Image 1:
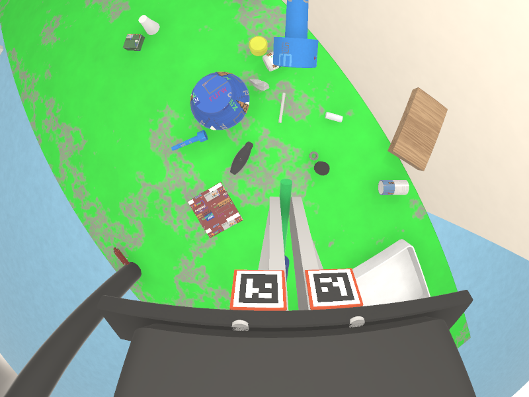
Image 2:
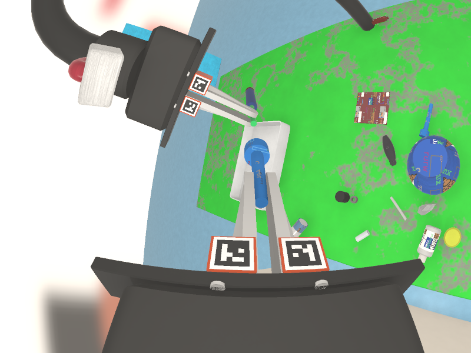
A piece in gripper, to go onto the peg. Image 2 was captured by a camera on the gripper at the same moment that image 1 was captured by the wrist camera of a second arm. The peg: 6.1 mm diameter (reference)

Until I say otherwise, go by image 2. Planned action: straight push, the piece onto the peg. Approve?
Yes. It's lined up and straight, so guide it straight on.
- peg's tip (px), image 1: (286, 181)
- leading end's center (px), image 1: (294, 65)
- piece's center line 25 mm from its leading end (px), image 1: (297, 6)
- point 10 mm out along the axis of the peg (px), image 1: (287, 164)
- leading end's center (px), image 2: (256, 149)
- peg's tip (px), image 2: (253, 123)
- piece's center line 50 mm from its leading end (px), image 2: (260, 187)
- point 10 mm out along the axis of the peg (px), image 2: (254, 127)
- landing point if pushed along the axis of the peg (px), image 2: (253, 123)
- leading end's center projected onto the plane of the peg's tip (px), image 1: (286, 181)
